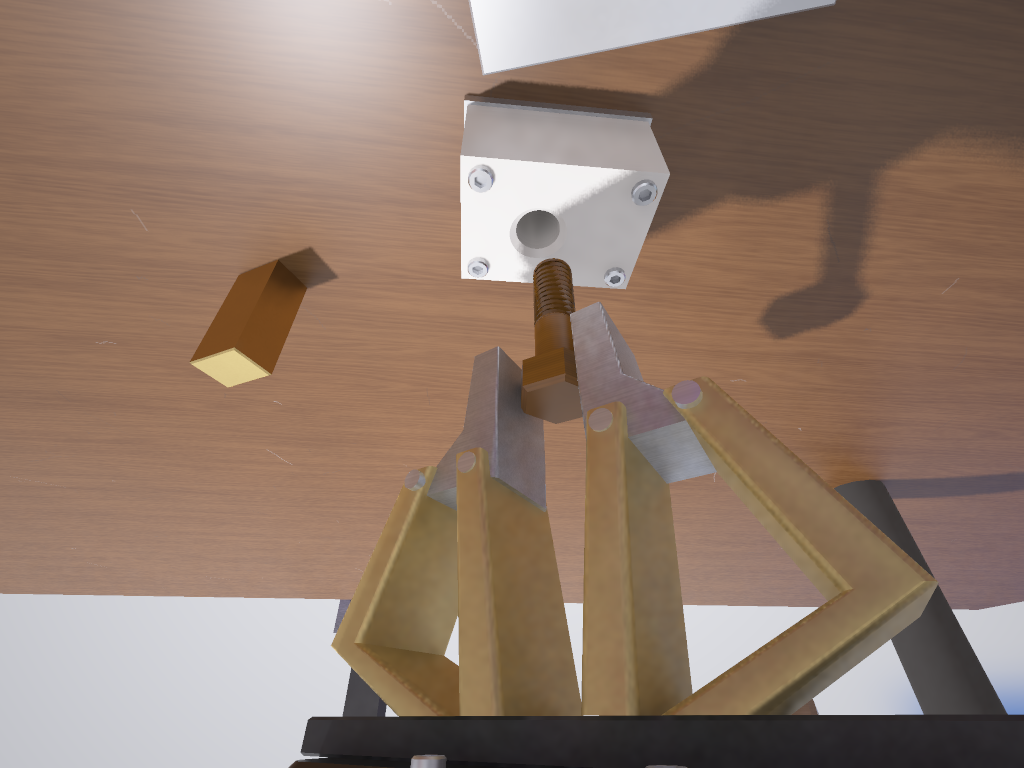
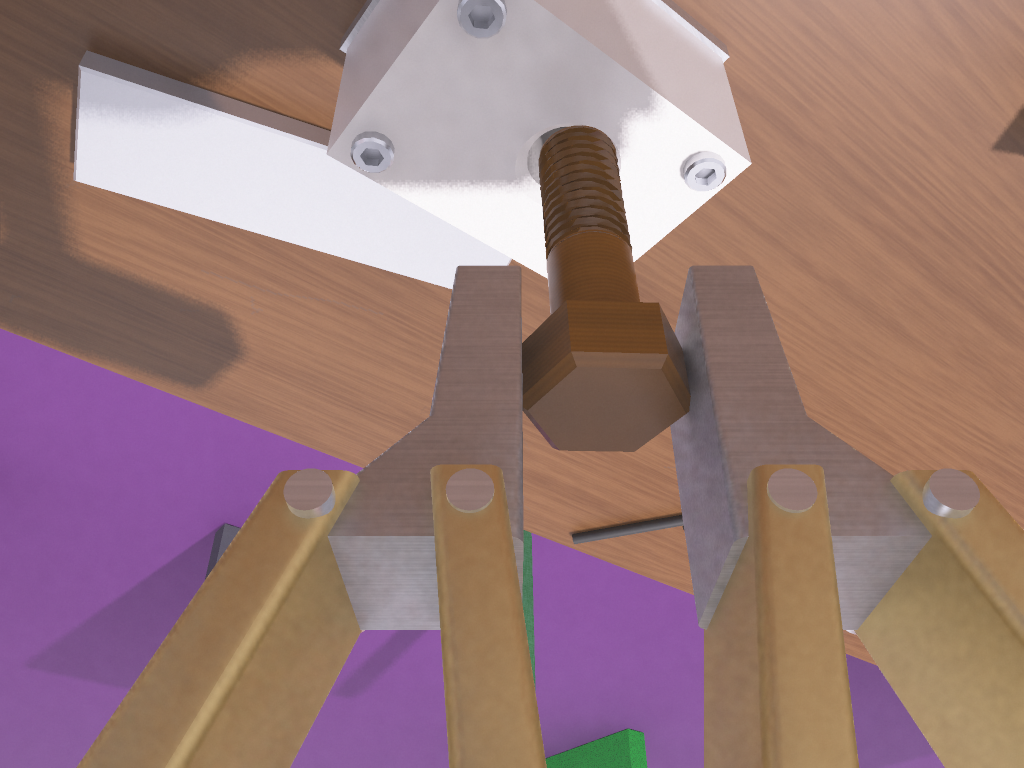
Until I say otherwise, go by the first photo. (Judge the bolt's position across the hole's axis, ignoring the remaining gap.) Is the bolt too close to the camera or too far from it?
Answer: Too far
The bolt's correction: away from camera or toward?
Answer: Toward the camera.
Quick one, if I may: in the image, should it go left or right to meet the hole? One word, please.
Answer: left
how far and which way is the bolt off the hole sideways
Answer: 3.4 mm right
